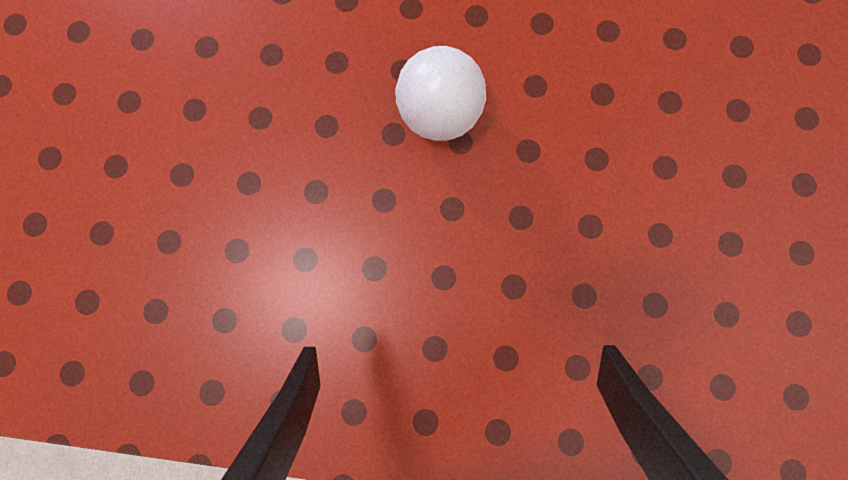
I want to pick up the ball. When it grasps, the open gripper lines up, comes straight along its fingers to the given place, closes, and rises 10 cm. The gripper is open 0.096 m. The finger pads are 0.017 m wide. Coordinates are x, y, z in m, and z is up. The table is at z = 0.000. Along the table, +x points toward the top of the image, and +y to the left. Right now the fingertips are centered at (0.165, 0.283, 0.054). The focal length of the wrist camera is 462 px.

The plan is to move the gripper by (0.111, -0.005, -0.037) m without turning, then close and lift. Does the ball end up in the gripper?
Yes.
